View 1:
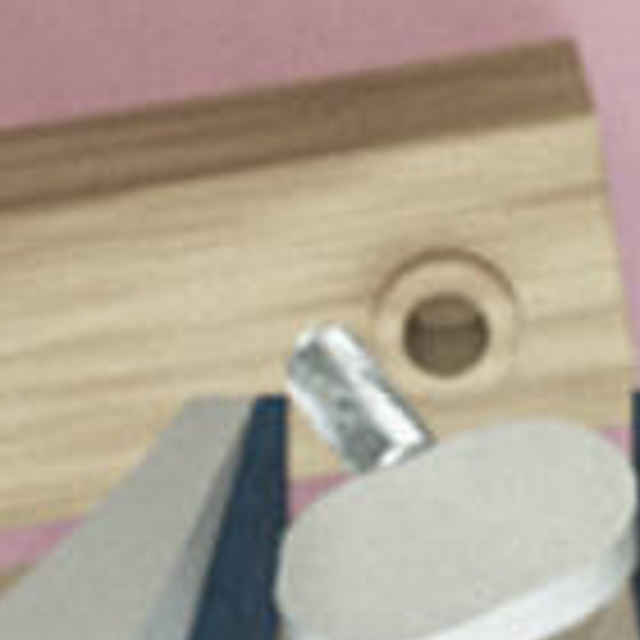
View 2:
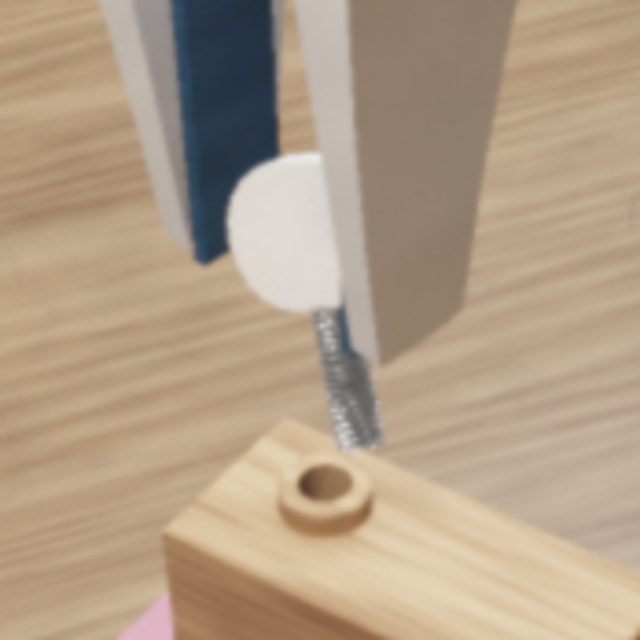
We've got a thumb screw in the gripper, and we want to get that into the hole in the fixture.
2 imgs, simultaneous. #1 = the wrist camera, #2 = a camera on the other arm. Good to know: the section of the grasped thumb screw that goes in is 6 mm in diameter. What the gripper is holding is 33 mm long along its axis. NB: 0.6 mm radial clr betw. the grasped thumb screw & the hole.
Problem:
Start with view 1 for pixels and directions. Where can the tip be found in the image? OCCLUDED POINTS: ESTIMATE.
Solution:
(322, 360)

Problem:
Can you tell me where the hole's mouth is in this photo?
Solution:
(445, 335)

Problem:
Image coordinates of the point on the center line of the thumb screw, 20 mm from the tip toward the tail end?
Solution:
(430, 508)

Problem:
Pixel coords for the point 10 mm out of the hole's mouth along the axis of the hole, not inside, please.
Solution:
(444, 380)

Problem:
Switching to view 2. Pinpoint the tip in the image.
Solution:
(360, 446)

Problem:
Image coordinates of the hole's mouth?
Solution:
(325, 483)

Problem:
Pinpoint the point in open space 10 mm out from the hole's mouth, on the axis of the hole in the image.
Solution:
(323, 418)

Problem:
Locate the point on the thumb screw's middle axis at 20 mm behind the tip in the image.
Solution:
(328, 274)

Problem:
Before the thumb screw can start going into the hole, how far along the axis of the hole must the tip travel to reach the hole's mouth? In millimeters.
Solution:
12.3 mm

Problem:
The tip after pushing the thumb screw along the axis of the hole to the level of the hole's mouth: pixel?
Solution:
(362, 526)

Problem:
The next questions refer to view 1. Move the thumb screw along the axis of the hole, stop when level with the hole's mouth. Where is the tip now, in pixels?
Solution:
(333, 305)

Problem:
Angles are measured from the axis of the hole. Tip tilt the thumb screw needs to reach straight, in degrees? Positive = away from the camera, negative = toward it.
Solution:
+8.1°

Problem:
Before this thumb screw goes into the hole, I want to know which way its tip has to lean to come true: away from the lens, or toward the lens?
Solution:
Away from the lens

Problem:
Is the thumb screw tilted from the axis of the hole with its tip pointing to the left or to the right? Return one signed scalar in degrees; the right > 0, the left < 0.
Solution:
-25.4

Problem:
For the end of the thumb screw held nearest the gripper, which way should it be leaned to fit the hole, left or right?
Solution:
left

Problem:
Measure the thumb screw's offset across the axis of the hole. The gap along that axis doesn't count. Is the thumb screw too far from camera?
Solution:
No

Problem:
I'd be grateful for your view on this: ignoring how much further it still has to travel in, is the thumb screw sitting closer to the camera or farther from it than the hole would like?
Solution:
closer

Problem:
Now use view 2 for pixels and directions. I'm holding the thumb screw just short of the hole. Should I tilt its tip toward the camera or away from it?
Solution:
Away from the camera.

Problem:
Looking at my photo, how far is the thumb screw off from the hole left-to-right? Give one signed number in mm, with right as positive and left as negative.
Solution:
+4.4 mm

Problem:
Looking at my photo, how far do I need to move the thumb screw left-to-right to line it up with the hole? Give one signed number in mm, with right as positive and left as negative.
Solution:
-4.4 mm
